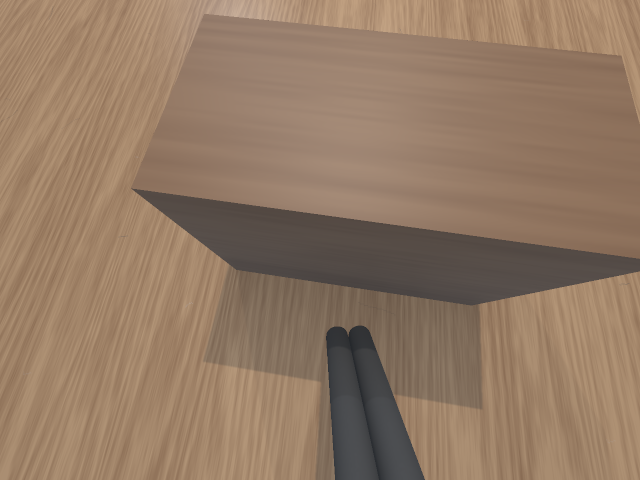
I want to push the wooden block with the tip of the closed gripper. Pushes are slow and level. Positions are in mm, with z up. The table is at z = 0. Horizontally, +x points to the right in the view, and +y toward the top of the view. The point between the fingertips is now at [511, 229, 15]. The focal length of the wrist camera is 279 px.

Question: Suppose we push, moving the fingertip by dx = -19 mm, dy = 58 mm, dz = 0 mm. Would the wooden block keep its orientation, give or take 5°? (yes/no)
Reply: no

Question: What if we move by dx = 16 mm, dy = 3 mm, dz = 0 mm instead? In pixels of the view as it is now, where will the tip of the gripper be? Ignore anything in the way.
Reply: [386, 329]
